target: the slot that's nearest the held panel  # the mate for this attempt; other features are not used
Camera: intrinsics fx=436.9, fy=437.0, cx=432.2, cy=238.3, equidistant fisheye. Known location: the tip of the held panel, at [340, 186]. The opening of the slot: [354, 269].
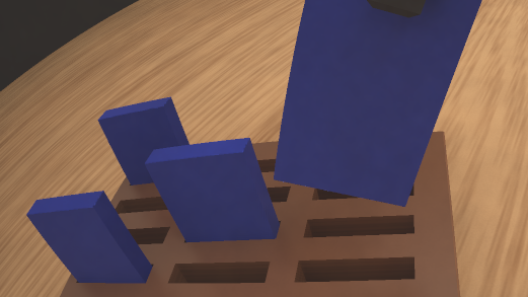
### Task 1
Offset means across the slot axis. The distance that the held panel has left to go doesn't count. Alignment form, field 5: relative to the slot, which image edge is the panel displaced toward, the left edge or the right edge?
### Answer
Right edge

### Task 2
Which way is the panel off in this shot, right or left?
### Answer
It's off to the right.

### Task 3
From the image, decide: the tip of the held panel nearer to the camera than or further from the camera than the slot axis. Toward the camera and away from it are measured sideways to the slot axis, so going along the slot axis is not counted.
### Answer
Further

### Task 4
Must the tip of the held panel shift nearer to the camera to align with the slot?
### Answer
Yes

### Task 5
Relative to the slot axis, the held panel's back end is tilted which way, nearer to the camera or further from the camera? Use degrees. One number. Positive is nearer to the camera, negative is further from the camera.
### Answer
-2

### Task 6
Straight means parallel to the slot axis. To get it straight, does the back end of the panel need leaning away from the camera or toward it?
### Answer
Toward the camera

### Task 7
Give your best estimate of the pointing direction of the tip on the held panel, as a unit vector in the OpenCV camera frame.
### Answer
[-0.31, 0.74, 0.60]

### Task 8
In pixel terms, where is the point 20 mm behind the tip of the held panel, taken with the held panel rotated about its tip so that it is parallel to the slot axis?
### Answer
[327, 119]

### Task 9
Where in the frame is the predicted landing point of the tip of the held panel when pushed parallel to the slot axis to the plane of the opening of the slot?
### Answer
[355, 255]
